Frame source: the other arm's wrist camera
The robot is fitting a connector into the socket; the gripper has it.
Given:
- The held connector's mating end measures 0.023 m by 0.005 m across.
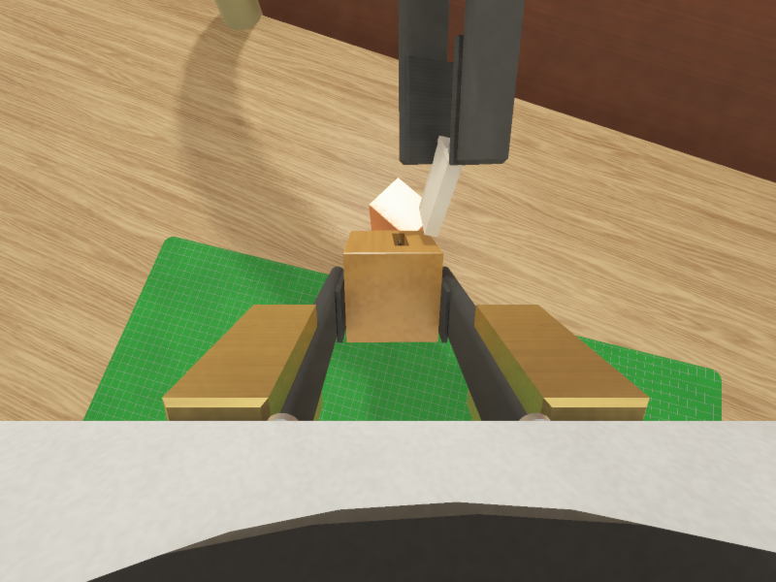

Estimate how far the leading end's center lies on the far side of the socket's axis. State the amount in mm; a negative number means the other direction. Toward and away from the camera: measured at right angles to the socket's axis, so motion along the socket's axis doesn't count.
-0.1
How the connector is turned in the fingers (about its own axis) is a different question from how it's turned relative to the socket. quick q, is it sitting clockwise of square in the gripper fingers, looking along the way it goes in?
yes
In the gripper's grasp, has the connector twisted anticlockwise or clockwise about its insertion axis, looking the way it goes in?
Clockwise
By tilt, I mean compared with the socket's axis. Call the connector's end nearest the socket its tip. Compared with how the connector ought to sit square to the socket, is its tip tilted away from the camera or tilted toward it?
Away from the camera
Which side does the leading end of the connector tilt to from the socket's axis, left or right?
left
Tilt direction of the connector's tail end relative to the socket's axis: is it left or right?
right
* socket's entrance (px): (399, 239)
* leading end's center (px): (427, 222)
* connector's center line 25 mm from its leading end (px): (447, 159)
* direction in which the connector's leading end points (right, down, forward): [-0.21, 0.77, 0.61]
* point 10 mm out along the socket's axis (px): (400, 214)
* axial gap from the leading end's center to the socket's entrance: 7.1 mm
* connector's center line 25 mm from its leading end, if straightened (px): (430, 154)
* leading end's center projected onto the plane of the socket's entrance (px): (426, 239)
